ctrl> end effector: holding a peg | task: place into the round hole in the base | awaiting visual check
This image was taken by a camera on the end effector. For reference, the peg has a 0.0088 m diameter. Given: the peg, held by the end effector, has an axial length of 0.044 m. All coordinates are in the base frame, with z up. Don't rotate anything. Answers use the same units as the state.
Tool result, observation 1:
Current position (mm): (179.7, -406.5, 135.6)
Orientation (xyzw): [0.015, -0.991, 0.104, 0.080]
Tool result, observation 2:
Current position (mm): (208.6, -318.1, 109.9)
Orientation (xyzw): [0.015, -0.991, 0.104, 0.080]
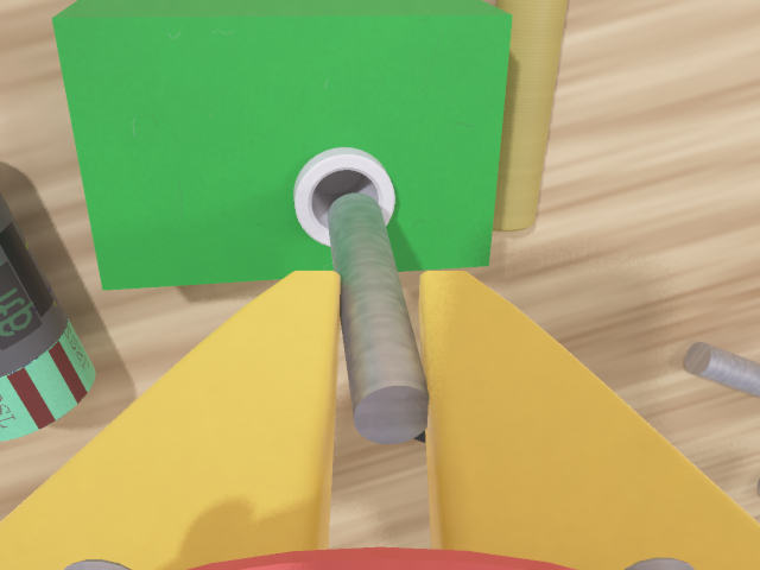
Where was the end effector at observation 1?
(179.7, -406.5, 135.6)
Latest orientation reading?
[0.015, -0.991, 0.104, 0.080]
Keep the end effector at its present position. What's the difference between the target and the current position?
(0.0, 0.0, 0.0)
